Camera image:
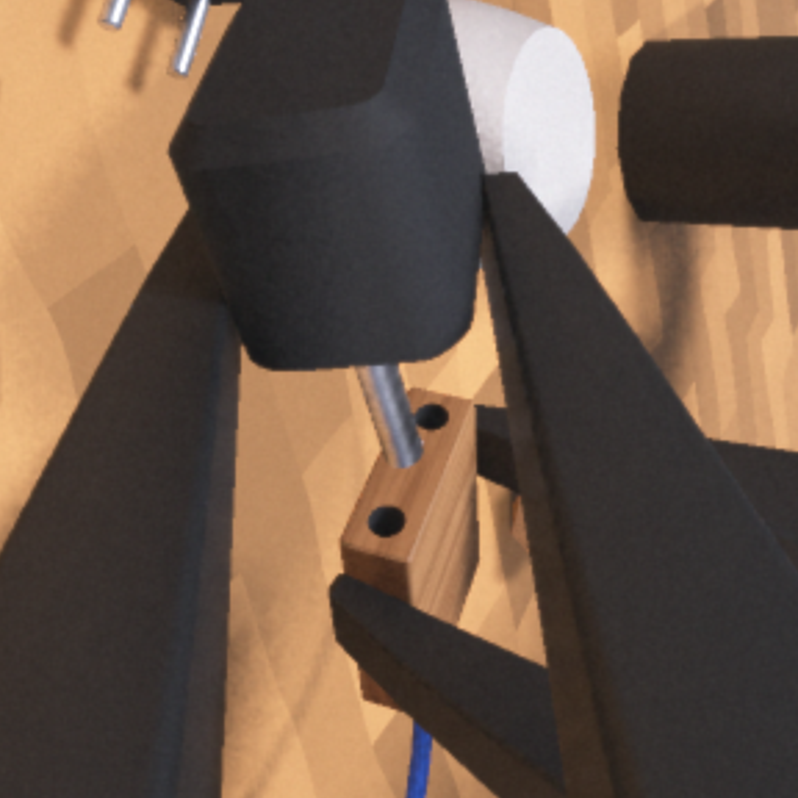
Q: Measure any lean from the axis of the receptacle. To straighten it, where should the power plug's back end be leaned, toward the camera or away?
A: It should be leaned toward the camera.
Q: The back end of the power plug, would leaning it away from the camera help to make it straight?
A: No
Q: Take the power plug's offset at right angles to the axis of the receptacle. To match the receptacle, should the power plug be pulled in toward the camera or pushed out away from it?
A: Pushed out
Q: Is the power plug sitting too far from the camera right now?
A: No
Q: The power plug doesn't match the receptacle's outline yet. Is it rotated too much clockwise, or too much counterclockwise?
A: It's rotated too much counterclockwise.
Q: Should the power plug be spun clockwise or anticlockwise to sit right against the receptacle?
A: clockwise
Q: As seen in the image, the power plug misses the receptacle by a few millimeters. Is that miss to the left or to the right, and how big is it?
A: To the right, 1.3 mm
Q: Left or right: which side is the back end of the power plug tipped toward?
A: Left
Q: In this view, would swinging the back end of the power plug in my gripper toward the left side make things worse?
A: Yes
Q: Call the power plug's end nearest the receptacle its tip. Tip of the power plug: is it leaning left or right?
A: Right.
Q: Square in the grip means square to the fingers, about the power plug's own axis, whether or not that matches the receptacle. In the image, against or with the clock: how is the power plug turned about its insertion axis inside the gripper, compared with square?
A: with the clock
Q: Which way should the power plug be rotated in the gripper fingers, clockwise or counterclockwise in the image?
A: Counterclockwise
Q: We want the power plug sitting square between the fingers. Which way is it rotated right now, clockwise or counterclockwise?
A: Right now it's rotated clockwise, by 10°.
